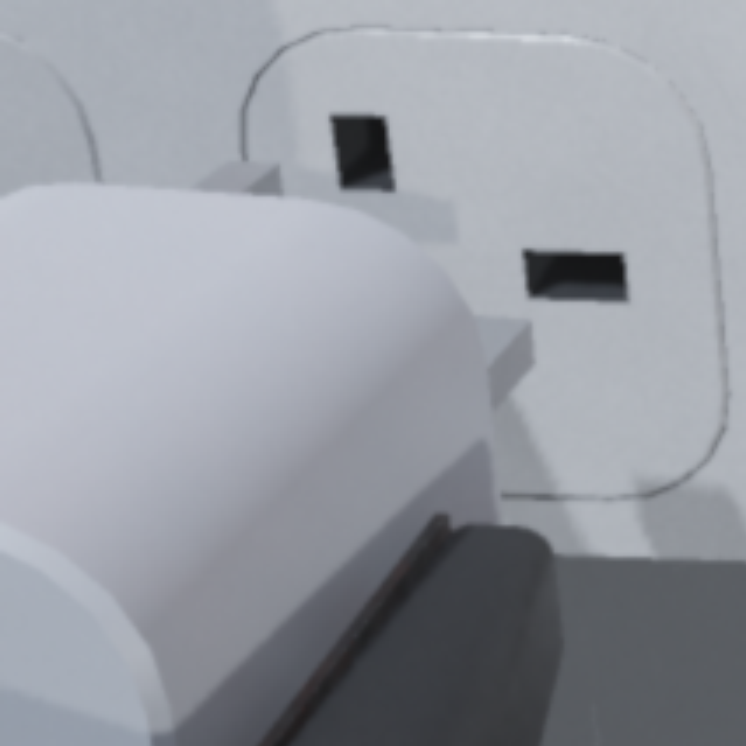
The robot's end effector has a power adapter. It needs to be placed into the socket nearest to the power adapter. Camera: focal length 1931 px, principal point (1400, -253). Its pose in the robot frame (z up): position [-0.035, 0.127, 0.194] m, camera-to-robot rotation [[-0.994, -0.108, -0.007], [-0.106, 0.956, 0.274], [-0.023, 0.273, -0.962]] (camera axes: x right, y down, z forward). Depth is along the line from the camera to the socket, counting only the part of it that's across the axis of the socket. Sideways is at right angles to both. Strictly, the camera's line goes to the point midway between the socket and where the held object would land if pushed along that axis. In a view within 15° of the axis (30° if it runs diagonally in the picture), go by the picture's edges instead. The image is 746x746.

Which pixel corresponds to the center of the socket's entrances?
(488, 273)
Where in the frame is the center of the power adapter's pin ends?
(395, 327)
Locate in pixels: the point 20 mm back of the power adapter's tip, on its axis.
(231, 488)
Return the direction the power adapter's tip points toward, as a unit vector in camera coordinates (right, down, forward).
[0.07, -0.27, 0.96]
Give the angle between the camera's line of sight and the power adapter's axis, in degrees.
44 degrees
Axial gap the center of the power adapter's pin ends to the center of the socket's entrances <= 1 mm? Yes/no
No
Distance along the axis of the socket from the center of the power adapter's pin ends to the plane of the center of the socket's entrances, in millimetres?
11.6 mm
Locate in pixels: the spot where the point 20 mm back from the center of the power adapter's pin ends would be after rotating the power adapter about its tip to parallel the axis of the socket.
(244, 489)
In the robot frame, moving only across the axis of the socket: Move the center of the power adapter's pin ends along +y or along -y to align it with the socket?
+y
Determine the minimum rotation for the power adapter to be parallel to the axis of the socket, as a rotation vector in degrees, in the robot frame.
[0, -3, 0]
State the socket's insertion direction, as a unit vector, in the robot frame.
[0.00, 0.00, -1.00]
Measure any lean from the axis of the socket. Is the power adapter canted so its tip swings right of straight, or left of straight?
Right
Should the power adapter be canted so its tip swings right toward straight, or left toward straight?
Left
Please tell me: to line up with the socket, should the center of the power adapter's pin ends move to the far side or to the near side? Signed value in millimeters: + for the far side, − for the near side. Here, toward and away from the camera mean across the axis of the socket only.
0.4
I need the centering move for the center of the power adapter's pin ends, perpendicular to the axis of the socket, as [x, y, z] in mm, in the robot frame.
[-1.8, 1.9, 0.0]
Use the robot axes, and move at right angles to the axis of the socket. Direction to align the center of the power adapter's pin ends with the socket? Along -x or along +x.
-x
